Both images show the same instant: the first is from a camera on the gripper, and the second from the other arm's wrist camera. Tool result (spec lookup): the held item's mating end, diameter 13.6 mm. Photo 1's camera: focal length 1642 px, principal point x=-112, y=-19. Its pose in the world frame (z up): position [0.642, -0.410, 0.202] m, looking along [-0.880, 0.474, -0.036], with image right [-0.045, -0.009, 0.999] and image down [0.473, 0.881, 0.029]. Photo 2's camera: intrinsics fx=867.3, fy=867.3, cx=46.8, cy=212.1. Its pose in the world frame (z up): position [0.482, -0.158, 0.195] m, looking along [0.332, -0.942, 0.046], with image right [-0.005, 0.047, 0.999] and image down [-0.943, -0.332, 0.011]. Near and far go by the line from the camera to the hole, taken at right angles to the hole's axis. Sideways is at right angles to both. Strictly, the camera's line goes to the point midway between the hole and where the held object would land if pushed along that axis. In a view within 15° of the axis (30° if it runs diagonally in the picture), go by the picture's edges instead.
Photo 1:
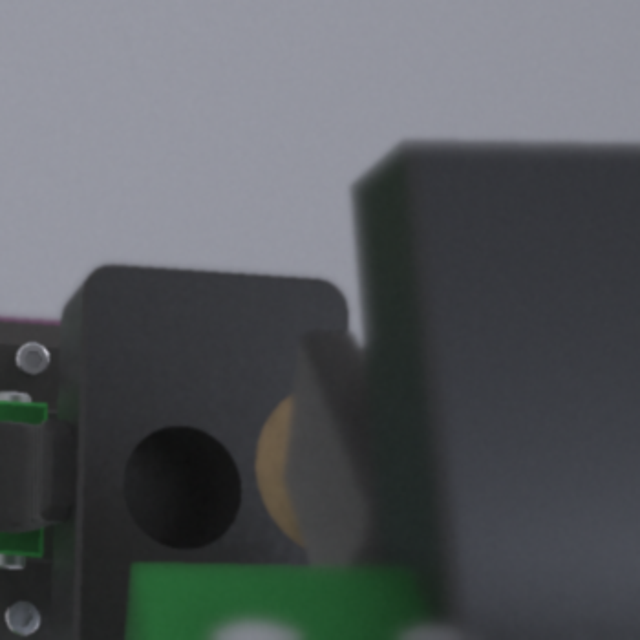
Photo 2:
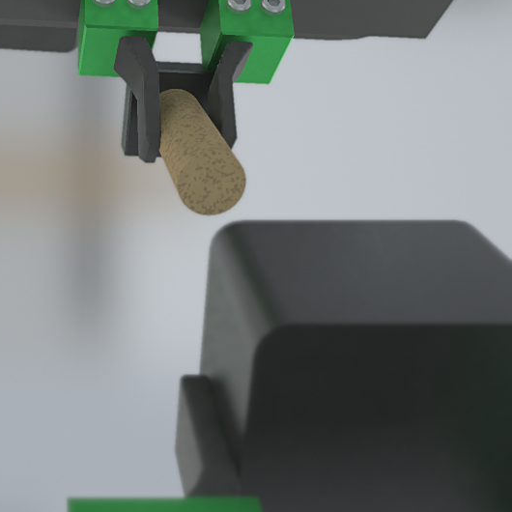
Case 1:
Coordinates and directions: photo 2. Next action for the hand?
Move the held item 1.1 mm to the left. Then push it straight in.

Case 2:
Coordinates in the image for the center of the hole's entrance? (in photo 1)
x=182, y=486

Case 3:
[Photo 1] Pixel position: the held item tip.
x=341, y=470

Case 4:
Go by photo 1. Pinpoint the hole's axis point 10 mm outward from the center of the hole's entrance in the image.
x=198, y=483

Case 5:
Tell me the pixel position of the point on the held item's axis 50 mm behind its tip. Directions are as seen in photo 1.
x=595, y=406

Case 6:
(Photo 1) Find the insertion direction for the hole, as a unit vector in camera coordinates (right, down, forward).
[-0.01, 0.33, 0.94]

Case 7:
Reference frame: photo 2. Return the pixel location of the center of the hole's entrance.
x=293, y=374

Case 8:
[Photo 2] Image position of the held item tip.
x=211, y=183

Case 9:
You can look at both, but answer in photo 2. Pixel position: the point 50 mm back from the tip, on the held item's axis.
x=173, y=114

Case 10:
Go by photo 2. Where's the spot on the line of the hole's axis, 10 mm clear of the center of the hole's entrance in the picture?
x=274, y=333

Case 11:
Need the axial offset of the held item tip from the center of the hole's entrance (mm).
64.8 mm

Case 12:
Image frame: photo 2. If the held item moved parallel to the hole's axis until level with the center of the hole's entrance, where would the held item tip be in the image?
x=300, y=368

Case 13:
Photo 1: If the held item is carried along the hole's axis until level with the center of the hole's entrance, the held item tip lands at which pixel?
x=189, y=495
